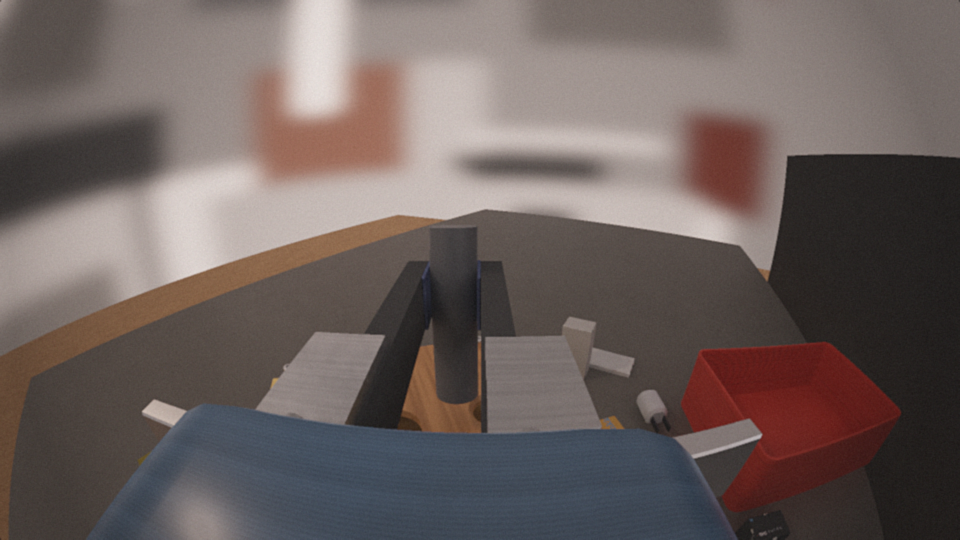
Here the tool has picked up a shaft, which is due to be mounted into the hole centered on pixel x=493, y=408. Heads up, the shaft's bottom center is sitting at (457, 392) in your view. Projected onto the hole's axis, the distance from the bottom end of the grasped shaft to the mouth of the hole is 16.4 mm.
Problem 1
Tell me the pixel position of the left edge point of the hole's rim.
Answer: (472, 408)
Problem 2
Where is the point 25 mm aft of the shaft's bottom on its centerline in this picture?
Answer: (455, 344)
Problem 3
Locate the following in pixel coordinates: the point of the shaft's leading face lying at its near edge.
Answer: (456, 404)
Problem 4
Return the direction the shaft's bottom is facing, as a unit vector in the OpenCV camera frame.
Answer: [0.00, 0.98, 0.20]
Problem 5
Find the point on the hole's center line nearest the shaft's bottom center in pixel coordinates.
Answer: (493, 383)
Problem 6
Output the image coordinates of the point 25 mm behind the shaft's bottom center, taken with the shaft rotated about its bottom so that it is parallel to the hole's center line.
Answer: (455, 347)
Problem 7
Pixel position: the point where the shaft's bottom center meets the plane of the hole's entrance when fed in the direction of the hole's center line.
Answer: (458, 417)
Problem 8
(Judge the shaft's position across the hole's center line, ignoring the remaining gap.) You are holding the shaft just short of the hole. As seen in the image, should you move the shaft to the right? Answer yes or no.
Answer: Yes
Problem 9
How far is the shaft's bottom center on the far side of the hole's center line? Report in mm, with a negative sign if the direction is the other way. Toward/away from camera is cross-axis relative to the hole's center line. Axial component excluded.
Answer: -7.0
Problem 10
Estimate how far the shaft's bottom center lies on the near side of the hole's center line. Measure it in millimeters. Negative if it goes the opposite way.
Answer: 7.0
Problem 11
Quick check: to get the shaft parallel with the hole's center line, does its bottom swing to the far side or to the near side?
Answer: Far side
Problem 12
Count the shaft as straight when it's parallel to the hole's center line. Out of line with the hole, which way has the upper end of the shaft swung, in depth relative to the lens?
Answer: Away from the lens
